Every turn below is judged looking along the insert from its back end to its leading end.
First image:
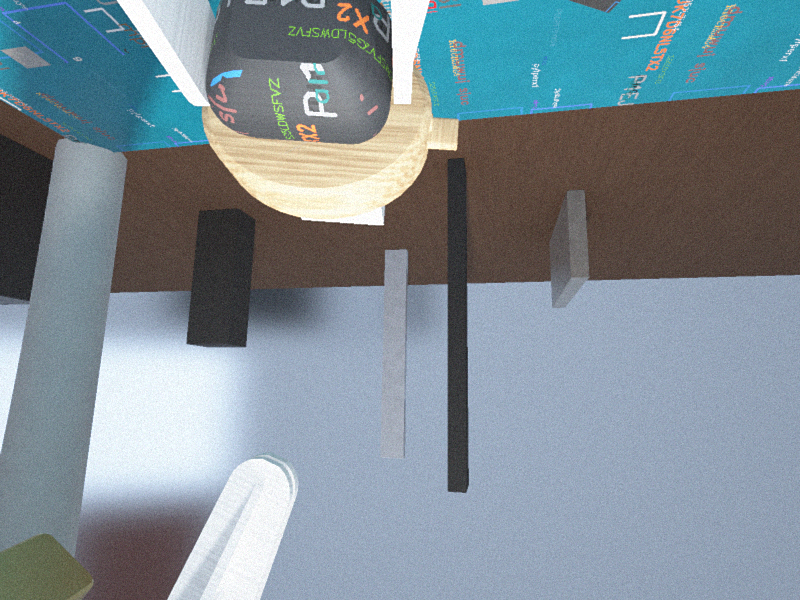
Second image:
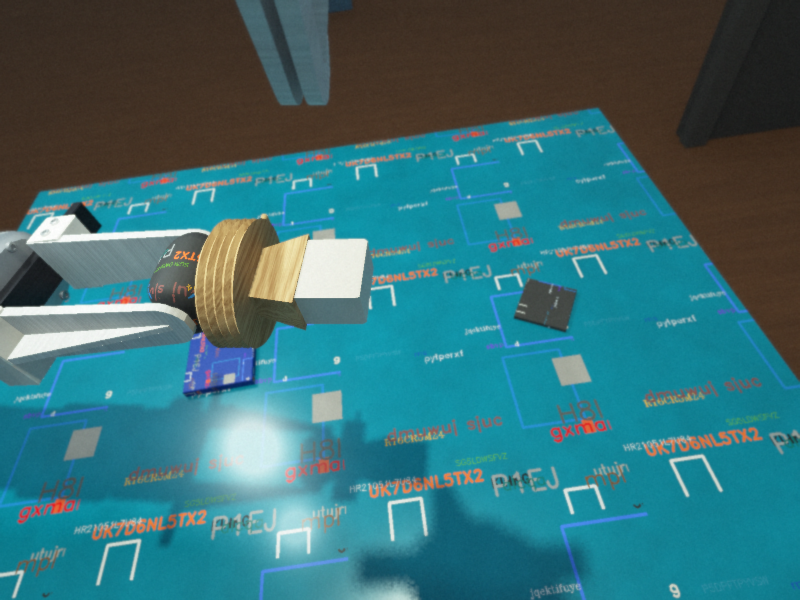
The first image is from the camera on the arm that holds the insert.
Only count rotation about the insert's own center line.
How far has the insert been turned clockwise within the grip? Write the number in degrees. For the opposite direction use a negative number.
5
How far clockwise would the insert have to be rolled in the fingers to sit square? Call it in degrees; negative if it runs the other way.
-5
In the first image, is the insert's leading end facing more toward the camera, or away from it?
Away
